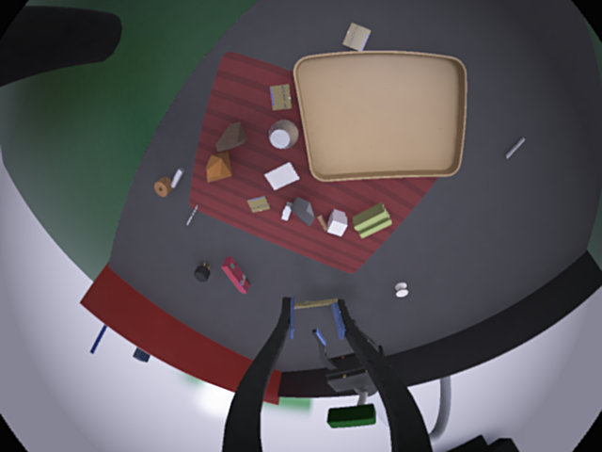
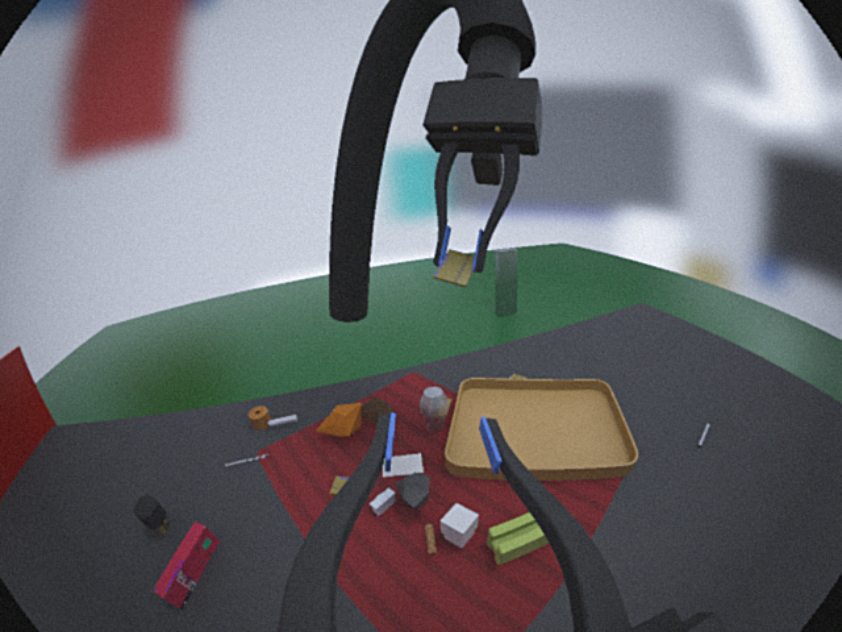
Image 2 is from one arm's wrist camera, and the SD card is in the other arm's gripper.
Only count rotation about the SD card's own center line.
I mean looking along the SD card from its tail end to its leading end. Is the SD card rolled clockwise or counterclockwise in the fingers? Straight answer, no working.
counterclockwise
